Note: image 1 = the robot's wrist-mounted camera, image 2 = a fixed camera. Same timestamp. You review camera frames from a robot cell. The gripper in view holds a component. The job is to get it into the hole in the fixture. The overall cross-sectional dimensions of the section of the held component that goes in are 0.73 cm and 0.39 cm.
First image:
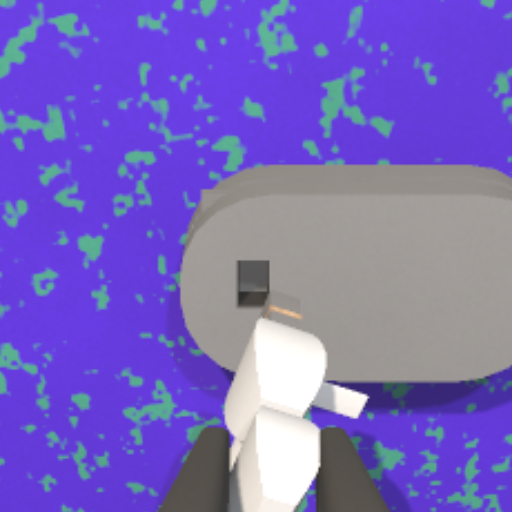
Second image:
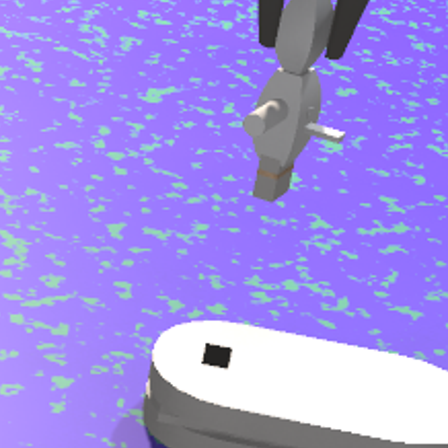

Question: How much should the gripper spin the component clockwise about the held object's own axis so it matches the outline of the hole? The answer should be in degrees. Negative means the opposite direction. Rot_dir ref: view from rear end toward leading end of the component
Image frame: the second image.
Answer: -20

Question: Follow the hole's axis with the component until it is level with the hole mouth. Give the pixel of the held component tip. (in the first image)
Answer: x=275, y=221

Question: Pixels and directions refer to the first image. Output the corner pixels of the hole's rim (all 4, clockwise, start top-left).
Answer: x=238, y=261, x=267, y=261, x=267, y=306, x=238, y=306

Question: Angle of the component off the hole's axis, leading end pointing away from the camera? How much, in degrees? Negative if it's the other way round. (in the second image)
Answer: -1

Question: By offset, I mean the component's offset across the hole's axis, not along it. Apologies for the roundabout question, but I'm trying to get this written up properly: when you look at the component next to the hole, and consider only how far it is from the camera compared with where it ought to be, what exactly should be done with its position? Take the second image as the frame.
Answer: Move it closer to the camera

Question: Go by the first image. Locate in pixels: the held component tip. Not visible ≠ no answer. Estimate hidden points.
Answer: x=275, y=317

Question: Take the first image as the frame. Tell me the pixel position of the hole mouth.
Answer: x=253, y=284

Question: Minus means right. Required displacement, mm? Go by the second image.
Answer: 3.4 mm

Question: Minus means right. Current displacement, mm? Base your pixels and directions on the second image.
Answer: -3.4 mm

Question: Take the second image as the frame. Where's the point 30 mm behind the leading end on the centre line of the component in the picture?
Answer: x=303, y=33

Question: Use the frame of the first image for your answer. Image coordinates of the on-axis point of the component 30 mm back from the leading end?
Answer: x=273, y=464

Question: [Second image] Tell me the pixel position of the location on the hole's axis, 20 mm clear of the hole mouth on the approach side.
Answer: x=237, y=257

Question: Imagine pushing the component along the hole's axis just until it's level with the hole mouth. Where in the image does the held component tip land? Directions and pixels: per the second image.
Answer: x=240, y=333

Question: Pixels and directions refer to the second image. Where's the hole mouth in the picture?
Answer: x=217, y=356

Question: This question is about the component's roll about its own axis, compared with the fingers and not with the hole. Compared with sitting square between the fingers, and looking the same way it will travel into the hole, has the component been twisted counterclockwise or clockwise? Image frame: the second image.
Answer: clockwise

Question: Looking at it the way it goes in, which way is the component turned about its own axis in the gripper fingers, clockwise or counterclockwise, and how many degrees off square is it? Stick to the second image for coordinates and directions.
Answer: 20° clockwise

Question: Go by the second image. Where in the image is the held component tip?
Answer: x=270, y=194

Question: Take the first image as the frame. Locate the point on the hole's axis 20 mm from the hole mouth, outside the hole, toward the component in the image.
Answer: x=250, y=352

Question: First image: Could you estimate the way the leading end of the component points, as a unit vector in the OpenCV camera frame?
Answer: [0.03, -0.57, 0.82]
